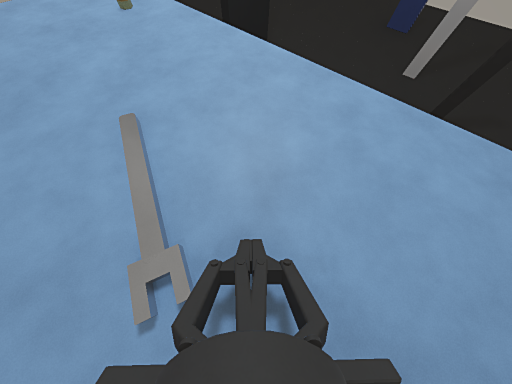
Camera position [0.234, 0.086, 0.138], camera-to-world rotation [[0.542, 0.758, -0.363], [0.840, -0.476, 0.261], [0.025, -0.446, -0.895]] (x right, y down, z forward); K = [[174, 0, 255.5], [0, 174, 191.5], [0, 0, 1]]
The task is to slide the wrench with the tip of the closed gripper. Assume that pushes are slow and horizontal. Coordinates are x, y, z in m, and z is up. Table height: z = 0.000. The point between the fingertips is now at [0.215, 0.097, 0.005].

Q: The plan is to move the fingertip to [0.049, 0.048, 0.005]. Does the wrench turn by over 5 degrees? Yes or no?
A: Yes
